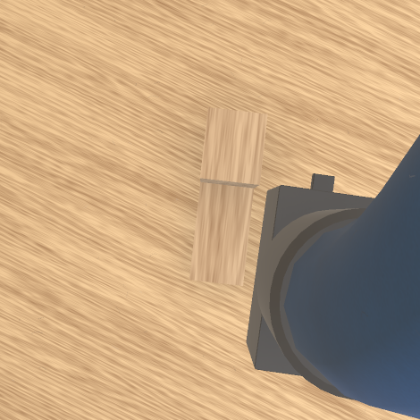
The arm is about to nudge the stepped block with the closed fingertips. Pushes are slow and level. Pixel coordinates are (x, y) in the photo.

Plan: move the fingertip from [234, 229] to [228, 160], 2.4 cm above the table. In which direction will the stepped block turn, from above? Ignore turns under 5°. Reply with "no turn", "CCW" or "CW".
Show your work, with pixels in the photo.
In the photo, it goes mostly up.
The center of mass is at [229, 171].
The push's line passes through the center of mass.
Pushing up, through the center of mass, slides it with almost no turn.
Answer: no turn
